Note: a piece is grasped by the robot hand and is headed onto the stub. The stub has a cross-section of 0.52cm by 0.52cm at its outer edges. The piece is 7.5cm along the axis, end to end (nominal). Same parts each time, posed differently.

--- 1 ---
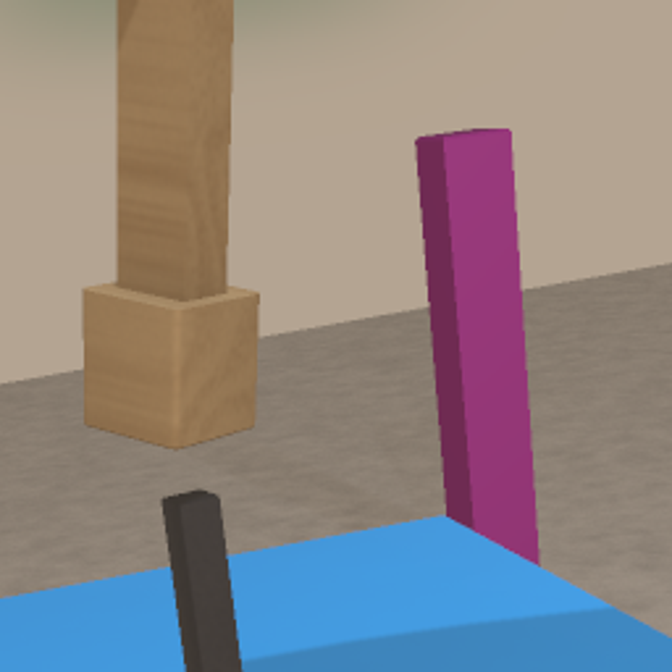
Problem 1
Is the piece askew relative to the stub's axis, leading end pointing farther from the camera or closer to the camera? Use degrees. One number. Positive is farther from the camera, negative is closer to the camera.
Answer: 5

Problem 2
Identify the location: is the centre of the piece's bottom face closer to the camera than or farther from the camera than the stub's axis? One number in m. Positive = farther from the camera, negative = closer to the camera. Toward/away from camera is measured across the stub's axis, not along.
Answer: 0.003
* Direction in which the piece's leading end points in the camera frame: [-0.05, 0.90, 0.44]
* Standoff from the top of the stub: 0.008 m

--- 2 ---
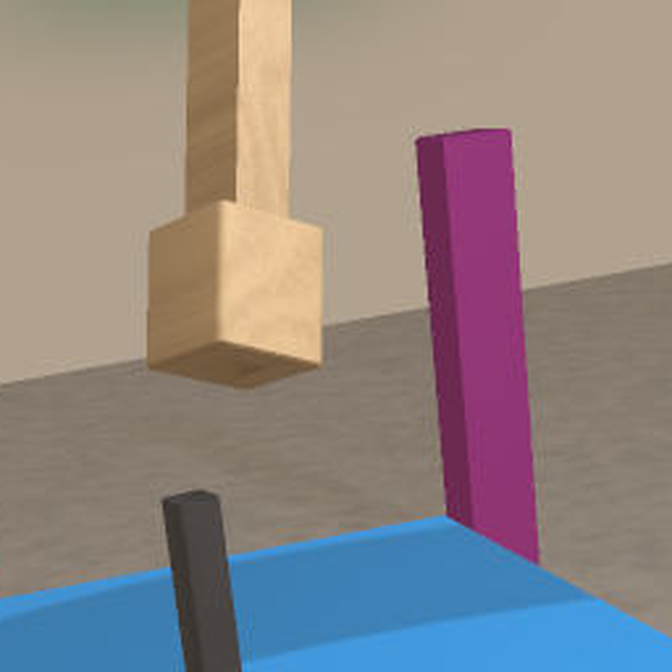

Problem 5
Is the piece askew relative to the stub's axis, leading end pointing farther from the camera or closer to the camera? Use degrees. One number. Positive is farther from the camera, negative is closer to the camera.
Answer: -24

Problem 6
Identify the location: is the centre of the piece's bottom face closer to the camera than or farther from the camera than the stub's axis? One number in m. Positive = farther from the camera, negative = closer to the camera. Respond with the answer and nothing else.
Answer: -0.002
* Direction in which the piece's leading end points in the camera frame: [-0.01, 1.00, -0.04]
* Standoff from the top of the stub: 0.014 m

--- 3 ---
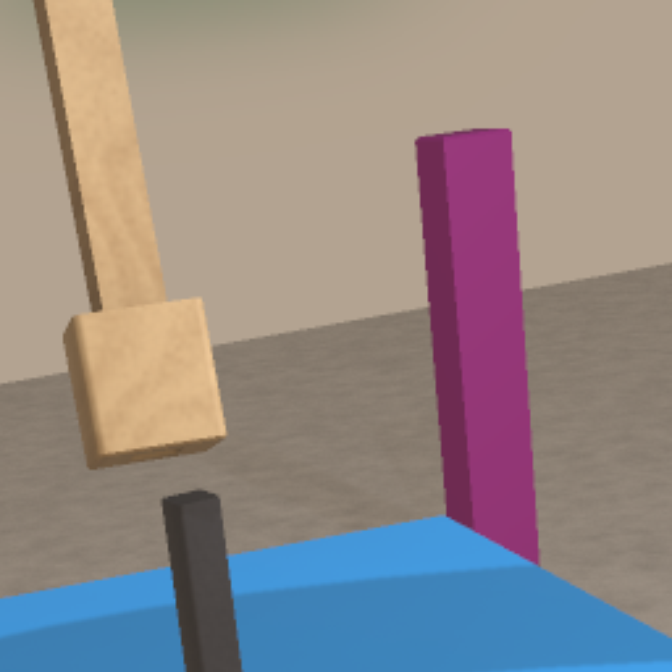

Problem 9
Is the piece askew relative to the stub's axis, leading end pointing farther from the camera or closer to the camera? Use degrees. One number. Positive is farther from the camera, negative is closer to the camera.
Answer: -16

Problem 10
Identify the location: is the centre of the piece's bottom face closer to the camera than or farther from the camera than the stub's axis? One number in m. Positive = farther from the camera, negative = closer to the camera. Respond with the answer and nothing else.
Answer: -0.001
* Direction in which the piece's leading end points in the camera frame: [0.17, 0.98, 0.10]
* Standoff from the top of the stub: 0.006 m
